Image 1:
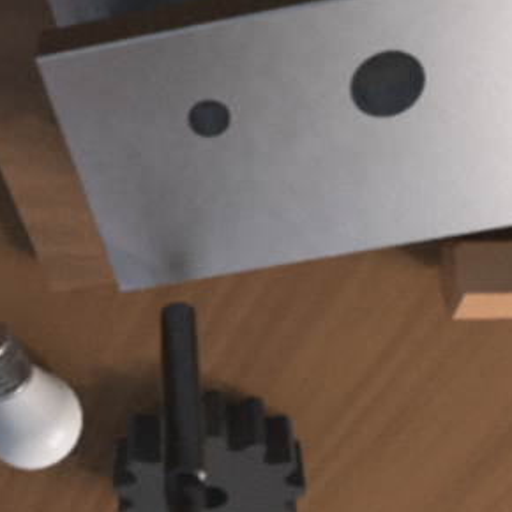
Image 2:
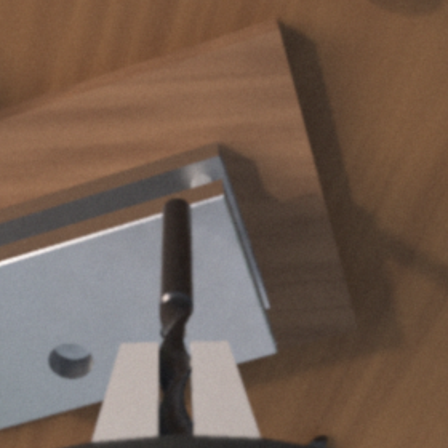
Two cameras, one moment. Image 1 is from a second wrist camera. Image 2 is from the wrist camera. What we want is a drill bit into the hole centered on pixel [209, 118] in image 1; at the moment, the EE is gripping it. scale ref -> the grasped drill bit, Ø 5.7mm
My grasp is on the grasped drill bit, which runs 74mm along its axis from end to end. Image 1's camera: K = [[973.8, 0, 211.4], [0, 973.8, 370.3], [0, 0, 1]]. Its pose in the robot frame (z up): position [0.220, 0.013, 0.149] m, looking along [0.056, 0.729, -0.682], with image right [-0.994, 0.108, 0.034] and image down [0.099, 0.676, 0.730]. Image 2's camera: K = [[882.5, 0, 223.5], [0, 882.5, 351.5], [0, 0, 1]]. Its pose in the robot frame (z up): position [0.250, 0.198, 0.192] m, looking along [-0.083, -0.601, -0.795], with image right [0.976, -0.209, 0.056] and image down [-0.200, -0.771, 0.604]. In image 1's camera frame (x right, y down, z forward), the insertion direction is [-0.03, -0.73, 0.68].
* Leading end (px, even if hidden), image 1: [177, 312]
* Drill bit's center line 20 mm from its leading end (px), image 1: [182, 408]
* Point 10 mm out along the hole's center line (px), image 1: [211, 161]
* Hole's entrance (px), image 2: [173, 332]
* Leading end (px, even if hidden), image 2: [177, 209]
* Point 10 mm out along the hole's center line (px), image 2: [173, 360]
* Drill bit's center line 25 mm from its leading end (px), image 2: [176, 280]
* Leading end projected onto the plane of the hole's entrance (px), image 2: [176, 199]
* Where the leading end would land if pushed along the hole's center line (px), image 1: [177, 294]
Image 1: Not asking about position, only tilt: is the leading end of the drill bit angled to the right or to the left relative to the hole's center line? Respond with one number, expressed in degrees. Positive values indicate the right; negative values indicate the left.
-1
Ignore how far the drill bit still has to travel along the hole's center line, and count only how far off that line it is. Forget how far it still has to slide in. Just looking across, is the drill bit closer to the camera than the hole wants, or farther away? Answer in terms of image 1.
farther away
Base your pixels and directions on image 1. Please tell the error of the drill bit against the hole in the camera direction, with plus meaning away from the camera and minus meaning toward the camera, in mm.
+32 mm
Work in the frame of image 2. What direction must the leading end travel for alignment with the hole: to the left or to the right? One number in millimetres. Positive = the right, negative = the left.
-1
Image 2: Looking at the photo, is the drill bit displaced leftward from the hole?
No
